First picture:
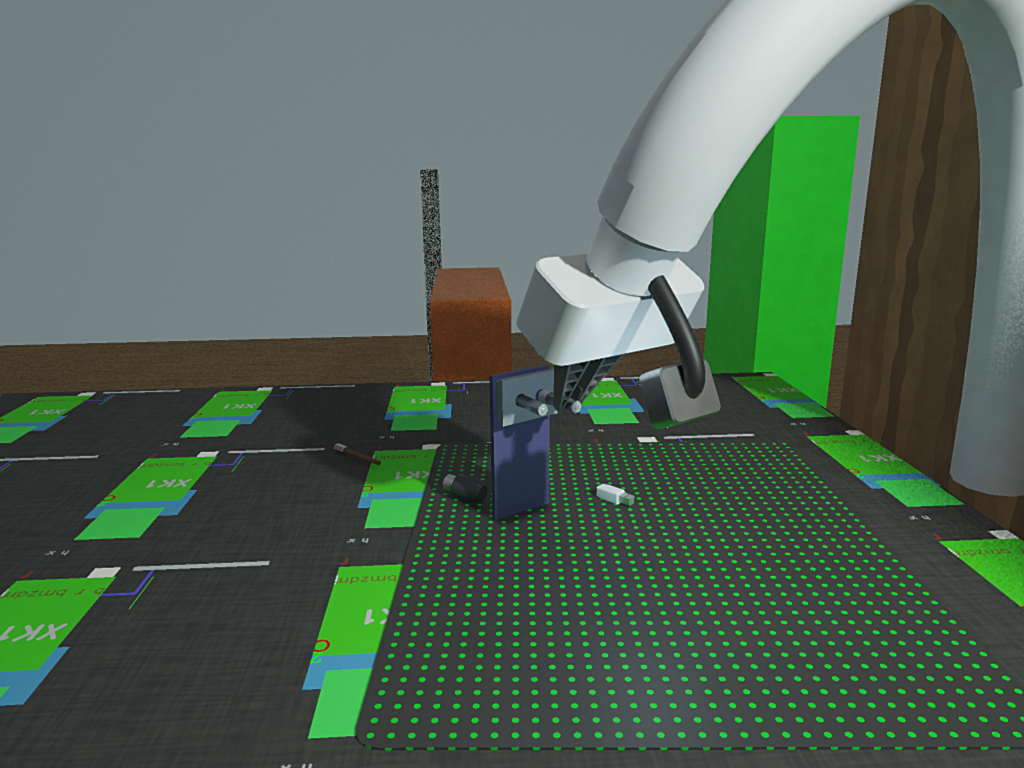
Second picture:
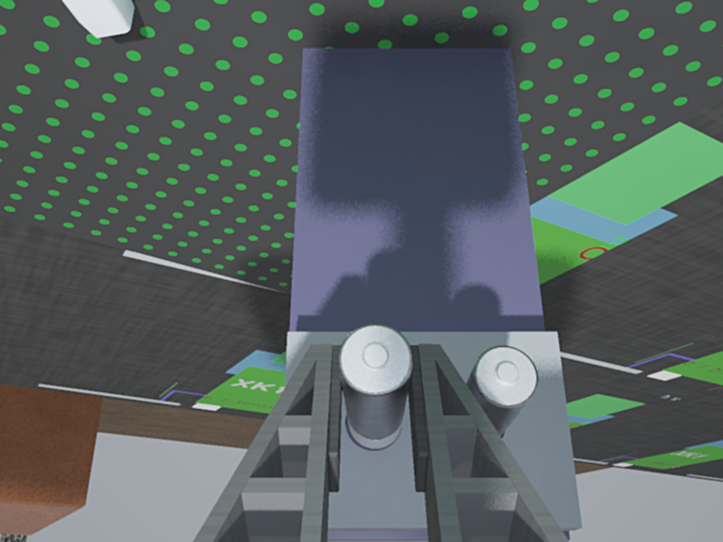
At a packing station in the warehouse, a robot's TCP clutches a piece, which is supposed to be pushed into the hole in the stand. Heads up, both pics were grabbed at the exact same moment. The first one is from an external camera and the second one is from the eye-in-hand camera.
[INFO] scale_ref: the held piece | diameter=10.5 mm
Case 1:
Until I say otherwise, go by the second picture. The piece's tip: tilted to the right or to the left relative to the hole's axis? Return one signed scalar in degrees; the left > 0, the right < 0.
-1

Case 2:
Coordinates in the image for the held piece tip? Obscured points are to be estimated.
[375, 421]

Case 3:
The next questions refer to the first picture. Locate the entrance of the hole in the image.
[540, 395]

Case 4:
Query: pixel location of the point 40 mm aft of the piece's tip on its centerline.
[573, 405]

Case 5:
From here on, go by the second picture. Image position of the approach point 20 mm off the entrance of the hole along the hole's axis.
[375, 394]

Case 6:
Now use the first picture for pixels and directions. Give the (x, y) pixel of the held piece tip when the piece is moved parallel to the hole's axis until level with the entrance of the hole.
[540, 395]

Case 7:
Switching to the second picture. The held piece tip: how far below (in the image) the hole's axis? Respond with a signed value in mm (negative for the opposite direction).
+0.7

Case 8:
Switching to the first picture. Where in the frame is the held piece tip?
[542, 395]

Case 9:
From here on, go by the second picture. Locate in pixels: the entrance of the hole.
[373, 422]

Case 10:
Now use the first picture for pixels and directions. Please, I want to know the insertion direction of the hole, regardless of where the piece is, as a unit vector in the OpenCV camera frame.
[-0.57, -0.23, 0.79]

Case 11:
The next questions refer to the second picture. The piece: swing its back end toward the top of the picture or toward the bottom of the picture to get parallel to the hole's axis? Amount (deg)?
Up, 2 degrees

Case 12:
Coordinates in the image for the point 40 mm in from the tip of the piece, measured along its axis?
[375, 366]

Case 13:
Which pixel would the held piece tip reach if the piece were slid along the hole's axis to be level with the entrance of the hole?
[375, 425]

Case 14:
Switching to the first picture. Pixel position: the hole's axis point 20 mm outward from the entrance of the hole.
[555, 401]

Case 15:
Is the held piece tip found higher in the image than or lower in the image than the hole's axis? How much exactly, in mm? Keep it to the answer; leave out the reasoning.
Higher, 0.5 mm

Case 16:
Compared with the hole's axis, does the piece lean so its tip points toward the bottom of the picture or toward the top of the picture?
Down
